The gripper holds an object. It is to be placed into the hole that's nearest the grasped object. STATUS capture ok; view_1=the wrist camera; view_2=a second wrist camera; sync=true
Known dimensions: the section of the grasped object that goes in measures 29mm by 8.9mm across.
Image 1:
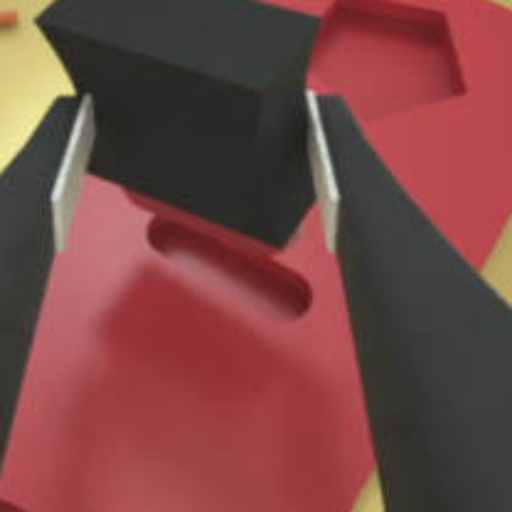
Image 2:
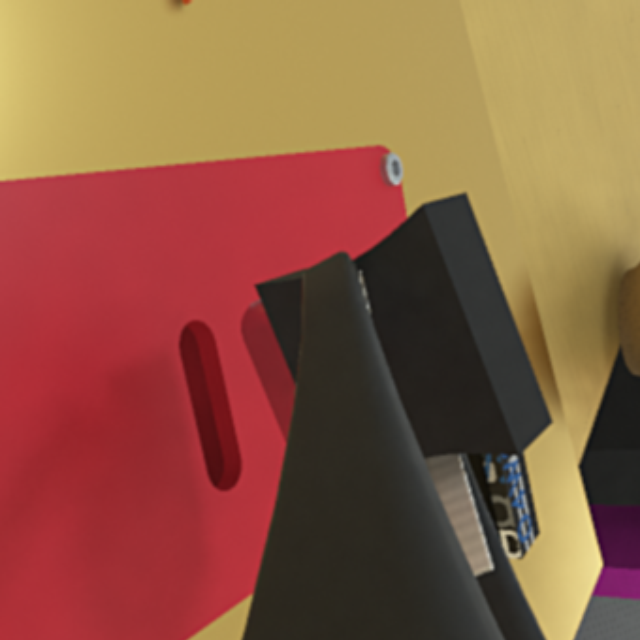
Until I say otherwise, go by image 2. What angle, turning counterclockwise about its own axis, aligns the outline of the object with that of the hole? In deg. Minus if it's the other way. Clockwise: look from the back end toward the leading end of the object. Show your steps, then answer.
Across its leading end, its midline runs from (249, 310) to (318, 477)
Matched to the hole, that would run from (251, 310) to (316, 477)
So it's rolled about 1° counterclockwise
So: -1
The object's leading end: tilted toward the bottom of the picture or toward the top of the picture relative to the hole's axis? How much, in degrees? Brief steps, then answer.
Leading end at (284, 394)
30 mm back along its center line: (461, 330)
If it were straight, that would be at (470, 380)
The difference has a component of 50.4 px toward the top of the picture
At about 7.78 px/mm, that's 50.4 / 7.78 = 6.5 mm
Its back end leans asin(6.5 / 30) = 13° that way, so its leading end points toward the bottom of the picture
So: Down, 13°
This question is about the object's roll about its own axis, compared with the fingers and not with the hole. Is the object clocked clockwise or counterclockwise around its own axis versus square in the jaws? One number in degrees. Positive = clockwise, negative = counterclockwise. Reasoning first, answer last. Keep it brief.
Across its leading end, its midline runs from (249, 310) to (318, 477)
Square in the fingers, that would run from (227, 333) to (335, 449)
So it's rolled about 32° clockwise
So: 32
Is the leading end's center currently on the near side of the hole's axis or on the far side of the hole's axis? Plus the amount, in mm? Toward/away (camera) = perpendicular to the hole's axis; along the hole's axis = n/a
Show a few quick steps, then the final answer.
Image 2: leading end at (284, 394), hole at (211, 407)
Image 1: leading end at (210, 209), hole at (227, 262)
Let g be the gap along the axis, d the offset away from image 2's camera, and s the offset downward in image 2
s ≈ -1.1 mm
In image 2 it looks 11.1 mm out along the axis: 0.75 g + 0.66 d = 11.1
In image 1 it looks -3.1 mm across the axis (right is positive): 0.65 d + 0.76 s = -3.1
Solving: g = 17.9 mm, d = -3.5 mm
So: Near side, 3.5 mm
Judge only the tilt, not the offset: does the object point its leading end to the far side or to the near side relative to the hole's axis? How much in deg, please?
Far side, 1°
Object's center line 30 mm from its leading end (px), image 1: (178, 46)
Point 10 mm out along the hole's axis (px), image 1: (230, 229)
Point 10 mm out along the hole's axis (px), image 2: (258, 403)
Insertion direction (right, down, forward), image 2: [-0.77, 0.02, 0.64]
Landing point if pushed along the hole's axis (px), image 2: (197, 401)
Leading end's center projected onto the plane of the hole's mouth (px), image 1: (206, 271)
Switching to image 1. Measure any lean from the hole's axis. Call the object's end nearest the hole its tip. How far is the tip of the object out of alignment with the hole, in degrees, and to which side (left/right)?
10 degrees, right
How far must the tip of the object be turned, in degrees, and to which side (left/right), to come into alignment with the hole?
10 degrees, left
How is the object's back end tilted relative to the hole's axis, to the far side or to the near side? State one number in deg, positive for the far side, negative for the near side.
8
